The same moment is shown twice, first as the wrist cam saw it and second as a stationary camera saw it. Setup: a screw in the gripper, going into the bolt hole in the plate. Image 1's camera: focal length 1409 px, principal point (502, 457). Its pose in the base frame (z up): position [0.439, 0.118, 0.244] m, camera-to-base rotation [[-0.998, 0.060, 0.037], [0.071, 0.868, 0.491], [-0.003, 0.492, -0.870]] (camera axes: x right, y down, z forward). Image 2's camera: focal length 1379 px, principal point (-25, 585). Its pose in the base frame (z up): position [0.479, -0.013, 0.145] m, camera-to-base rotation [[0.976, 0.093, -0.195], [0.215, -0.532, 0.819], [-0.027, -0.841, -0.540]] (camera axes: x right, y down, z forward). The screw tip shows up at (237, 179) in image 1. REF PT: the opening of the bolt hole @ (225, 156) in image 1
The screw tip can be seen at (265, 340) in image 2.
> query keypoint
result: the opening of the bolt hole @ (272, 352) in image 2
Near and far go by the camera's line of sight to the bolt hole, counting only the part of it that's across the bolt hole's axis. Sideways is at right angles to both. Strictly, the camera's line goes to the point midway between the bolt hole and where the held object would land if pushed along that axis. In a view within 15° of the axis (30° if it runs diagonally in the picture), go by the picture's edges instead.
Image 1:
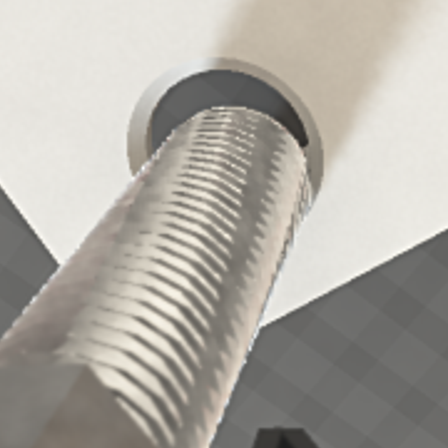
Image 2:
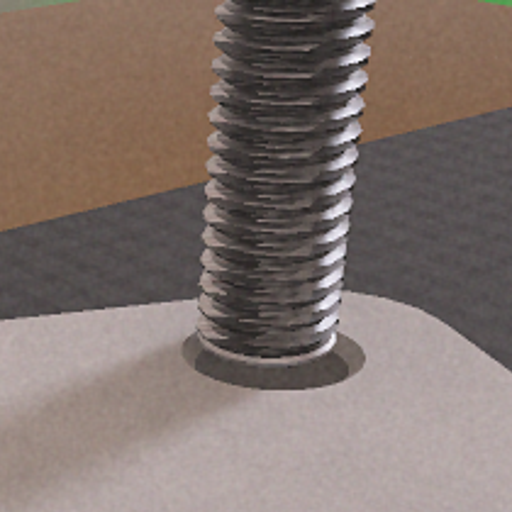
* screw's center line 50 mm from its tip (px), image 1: (150, 323)
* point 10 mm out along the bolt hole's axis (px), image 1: (211, 181)
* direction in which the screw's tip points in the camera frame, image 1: [0.00, -0.46, 0.89]
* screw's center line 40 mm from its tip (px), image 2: (291, 45)
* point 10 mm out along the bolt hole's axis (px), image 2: (278, 283)
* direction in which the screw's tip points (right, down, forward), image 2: [0.04, 0.82, 0.57]
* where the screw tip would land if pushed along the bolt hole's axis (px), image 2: (264, 343)
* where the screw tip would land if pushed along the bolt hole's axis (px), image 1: (238, 177)
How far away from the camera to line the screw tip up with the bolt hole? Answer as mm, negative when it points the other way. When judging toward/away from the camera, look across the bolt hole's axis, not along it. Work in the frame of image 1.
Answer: -1.7
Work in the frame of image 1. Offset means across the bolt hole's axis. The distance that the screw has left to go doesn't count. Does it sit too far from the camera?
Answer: Yes.
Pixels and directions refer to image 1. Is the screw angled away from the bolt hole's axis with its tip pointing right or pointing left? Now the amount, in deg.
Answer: right, 1 degree
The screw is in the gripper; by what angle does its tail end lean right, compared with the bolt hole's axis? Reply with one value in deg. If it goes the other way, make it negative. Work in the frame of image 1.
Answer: -1
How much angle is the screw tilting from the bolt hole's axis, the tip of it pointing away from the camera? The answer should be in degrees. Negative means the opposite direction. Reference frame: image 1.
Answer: 2
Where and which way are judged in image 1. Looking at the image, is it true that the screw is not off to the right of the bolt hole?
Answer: No
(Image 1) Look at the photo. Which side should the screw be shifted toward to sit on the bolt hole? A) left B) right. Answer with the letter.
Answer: A
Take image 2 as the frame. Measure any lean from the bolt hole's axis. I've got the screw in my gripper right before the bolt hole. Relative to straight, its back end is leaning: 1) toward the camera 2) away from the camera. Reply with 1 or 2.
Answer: 1
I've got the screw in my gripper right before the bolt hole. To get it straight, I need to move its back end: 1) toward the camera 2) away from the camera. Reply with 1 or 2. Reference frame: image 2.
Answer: 2
